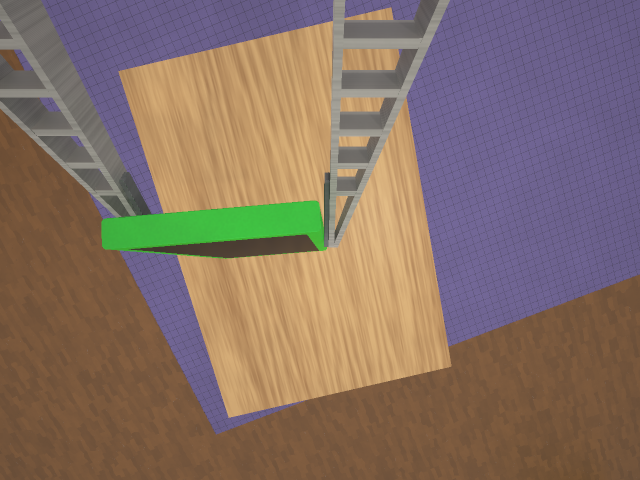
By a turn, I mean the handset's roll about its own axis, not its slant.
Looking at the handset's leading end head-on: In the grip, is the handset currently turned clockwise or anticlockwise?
clockwise
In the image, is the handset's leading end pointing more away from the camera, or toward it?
away
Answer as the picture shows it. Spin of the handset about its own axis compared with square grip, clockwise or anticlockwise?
anticlockwise
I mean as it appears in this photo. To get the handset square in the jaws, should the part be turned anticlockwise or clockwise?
clockwise
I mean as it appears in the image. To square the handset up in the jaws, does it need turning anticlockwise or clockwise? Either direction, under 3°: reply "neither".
clockwise
